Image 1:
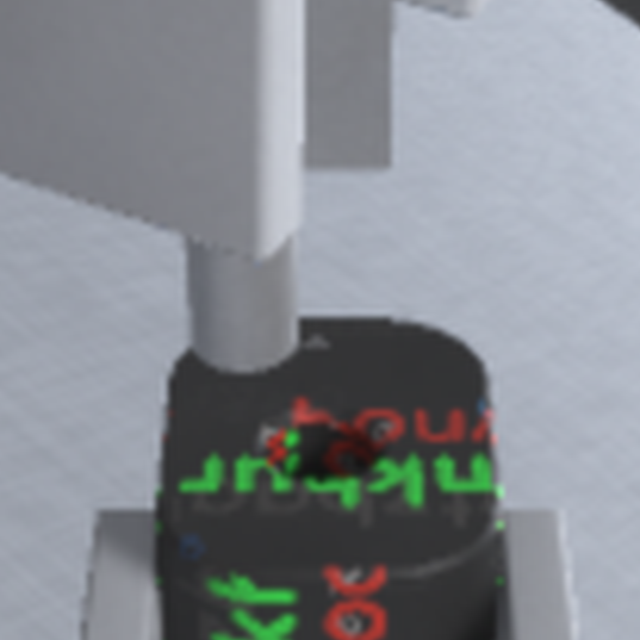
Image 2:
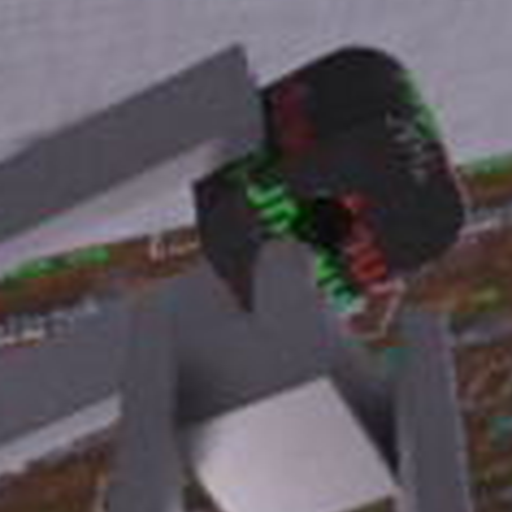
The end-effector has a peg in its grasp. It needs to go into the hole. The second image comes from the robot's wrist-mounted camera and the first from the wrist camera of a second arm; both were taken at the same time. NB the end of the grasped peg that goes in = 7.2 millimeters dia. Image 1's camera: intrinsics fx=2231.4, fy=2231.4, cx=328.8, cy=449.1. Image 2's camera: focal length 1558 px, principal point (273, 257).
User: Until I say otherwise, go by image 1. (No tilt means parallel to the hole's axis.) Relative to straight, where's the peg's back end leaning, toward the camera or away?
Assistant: It's leaning toward the camera.

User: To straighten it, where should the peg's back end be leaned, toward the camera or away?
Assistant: It should be leaned away from the camera.

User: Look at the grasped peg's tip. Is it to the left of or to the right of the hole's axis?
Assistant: Left

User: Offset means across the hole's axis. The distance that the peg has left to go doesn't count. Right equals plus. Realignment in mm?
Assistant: 5 mm

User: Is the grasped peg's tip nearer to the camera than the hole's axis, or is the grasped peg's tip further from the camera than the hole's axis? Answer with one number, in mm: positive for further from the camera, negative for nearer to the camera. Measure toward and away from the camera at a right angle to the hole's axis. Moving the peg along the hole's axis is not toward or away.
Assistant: -4

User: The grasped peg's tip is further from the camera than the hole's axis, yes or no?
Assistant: No
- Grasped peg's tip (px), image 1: (244, 336)
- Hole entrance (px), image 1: (321, 443)
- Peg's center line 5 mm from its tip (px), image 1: (242, 277)
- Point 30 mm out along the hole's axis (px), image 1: (320, 55)
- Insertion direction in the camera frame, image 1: [0.00, 0.82, 0.57]
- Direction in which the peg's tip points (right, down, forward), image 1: [0.00, 0.73, 0.68]
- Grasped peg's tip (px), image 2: (285, 263)
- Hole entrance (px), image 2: (323, 226)
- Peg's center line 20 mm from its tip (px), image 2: (286, 375)
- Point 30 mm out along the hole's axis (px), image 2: (362, 370)
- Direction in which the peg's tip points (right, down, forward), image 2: [0.00, -0.60, 0.80]
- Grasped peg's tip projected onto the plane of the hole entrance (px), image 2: (274, 212)
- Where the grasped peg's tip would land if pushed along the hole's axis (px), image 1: (247, 479)

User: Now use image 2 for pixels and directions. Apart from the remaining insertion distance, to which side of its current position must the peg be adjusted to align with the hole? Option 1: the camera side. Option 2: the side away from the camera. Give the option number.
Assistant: 2

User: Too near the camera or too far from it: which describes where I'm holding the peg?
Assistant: Too near the camera.
